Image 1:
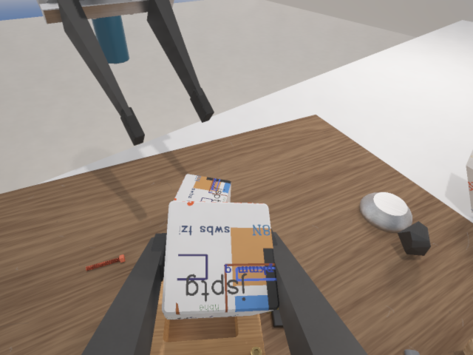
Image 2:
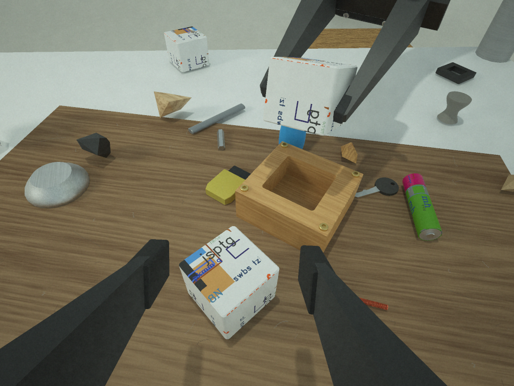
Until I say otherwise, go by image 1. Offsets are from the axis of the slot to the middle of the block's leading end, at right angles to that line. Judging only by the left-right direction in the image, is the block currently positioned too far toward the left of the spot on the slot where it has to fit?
No

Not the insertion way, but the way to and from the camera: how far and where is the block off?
7 mm too close to the camera

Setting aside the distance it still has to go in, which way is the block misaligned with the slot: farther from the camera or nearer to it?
Nearer

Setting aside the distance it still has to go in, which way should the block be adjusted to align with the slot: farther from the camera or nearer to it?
Farther

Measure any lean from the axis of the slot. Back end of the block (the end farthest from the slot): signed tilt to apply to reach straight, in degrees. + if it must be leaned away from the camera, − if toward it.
20°

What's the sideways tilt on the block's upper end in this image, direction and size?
Right, 6°

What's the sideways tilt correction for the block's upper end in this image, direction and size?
Left, 6°
